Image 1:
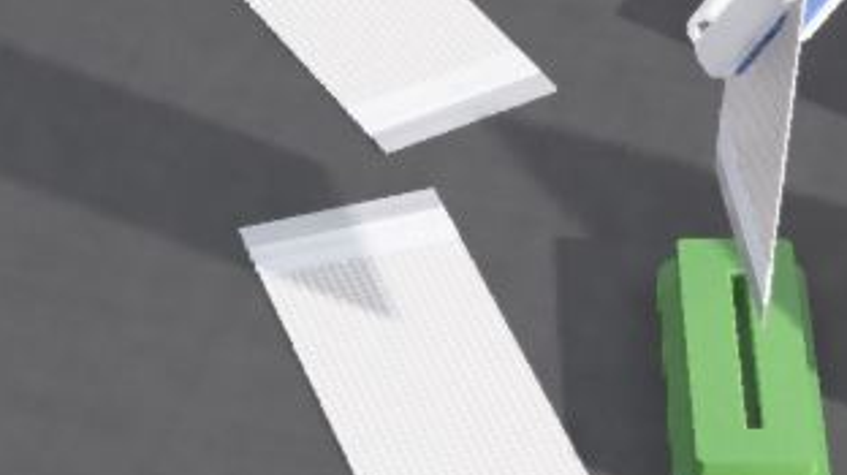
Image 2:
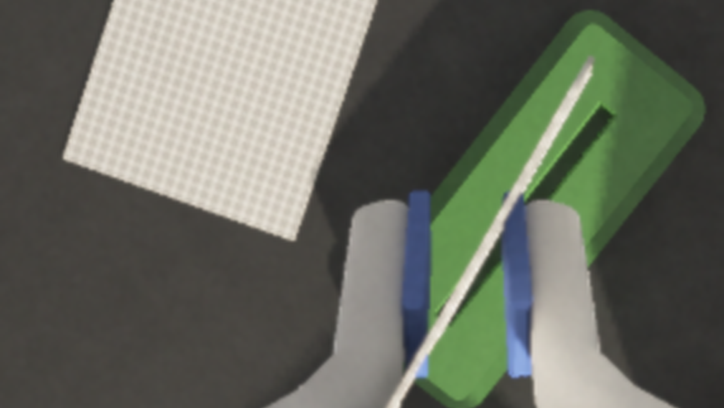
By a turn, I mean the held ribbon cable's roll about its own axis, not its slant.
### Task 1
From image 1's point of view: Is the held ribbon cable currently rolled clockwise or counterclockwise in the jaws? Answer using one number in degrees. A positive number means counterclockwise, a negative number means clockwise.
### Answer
-30
